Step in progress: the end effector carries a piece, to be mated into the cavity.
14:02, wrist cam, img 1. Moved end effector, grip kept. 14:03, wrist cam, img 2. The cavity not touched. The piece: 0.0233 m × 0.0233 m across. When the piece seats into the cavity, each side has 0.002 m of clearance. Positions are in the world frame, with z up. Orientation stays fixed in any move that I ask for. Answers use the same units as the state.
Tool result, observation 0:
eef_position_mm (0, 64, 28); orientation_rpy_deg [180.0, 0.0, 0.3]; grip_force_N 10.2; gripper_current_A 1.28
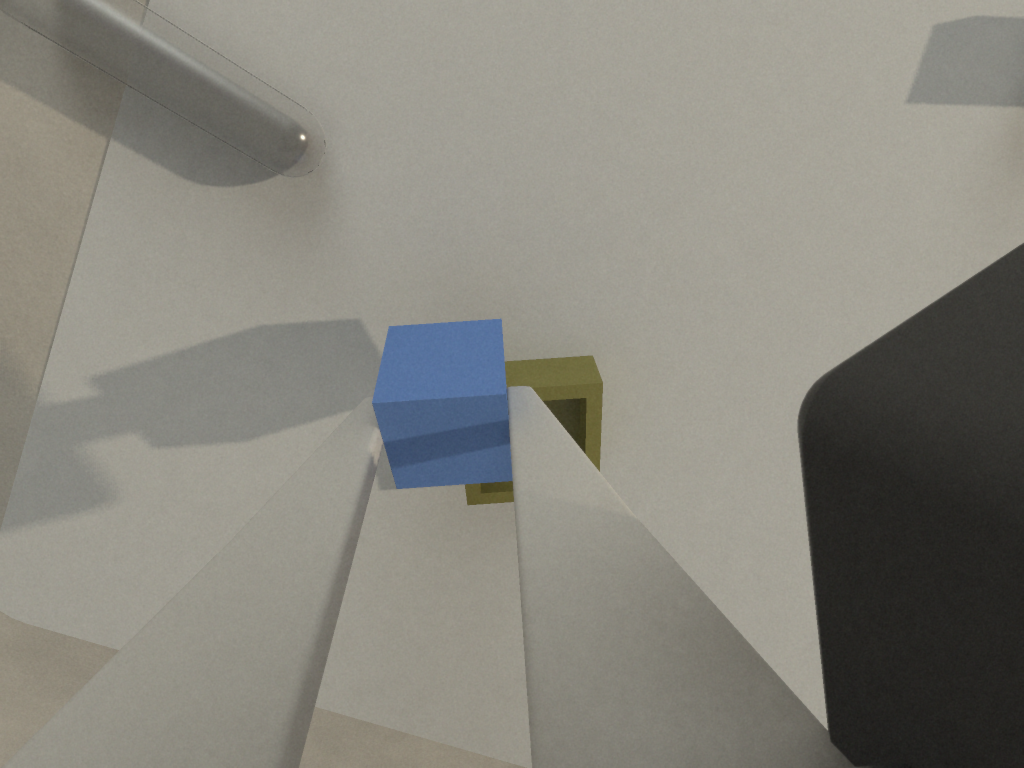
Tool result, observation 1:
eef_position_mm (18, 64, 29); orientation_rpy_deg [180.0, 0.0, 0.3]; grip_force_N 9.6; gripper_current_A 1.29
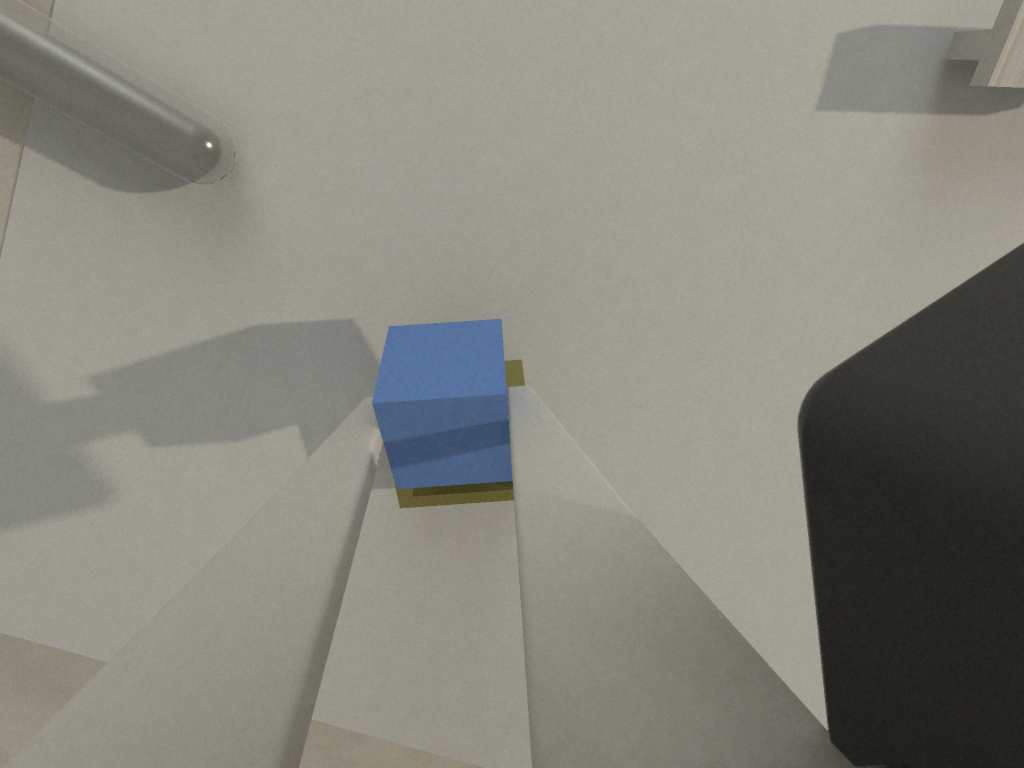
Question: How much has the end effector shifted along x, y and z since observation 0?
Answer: (18, 0, 1)
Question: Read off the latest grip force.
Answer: 9.6 N
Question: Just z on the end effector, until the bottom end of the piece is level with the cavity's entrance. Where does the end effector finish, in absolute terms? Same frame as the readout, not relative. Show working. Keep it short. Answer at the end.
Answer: Now at (18, 64, 29)
Move by (0, 0, -3)
x: 18 + 0 = 18
y: 64 + 0 = 64
z: 29 - 3 = 26
Answer: (18, 64, 26)
